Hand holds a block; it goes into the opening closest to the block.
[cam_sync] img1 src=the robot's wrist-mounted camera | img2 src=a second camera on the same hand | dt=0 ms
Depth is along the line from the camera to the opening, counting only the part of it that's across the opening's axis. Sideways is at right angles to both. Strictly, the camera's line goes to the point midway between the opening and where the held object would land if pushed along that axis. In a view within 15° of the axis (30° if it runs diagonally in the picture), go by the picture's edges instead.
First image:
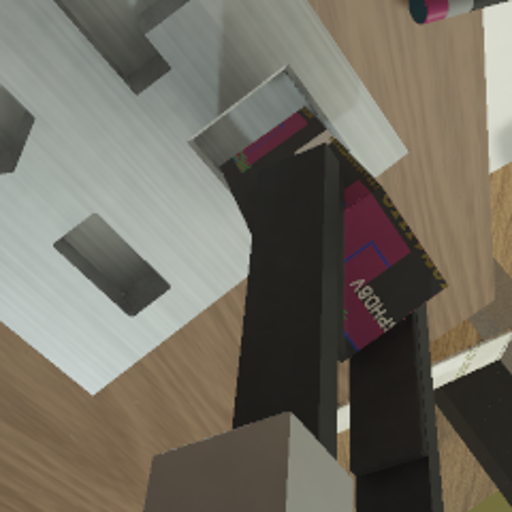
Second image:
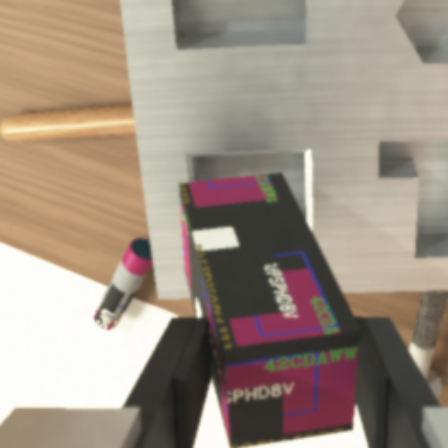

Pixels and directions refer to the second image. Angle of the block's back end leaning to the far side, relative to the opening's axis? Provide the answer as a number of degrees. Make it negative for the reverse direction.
-2
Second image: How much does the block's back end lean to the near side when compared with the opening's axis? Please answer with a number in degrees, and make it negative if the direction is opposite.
+2
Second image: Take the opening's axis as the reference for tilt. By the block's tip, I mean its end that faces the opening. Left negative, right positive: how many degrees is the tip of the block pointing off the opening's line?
-12°
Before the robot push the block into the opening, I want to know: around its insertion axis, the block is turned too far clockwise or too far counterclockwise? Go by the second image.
Too far clockwise
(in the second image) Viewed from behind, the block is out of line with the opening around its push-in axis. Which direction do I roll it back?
Counterclockwise
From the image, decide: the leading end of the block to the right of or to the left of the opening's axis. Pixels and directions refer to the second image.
Left
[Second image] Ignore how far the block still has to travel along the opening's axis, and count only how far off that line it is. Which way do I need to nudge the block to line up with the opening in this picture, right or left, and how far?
Right, 4.0 mm
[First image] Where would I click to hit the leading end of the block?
(290, 176)
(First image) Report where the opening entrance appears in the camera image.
(271, 146)
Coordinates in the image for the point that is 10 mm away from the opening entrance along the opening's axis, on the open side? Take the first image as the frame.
(285, 165)
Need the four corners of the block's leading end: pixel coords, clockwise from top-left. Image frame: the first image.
(219, 166), (304, 105), (359, 185), (277, 243)
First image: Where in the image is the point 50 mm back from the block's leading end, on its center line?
(347, 258)
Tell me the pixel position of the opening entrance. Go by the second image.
(251, 206)
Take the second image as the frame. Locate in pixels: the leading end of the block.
(232, 223)
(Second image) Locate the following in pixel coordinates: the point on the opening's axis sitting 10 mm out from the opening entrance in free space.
(250, 228)
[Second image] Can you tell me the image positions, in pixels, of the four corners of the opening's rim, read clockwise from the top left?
(191, 158), (305, 154), (308, 251), (201, 255)
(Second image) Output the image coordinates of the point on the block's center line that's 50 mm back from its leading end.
(282, 361)
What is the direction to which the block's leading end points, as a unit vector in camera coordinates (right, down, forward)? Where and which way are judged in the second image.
[-0.22, -0.59, 0.78]
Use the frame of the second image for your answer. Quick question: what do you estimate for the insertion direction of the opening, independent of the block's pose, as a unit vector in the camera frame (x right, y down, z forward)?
[0.00, -0.61, 0.79]
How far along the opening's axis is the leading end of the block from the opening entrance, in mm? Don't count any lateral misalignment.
8.5 mm
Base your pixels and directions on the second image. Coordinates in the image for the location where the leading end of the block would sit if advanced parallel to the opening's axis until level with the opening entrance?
(233, 204)
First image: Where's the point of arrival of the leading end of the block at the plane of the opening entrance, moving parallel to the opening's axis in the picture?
(279, 159)
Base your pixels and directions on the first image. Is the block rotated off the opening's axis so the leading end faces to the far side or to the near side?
Far side
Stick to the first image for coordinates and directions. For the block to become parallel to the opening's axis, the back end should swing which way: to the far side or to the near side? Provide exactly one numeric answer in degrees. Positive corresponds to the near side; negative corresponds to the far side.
-12
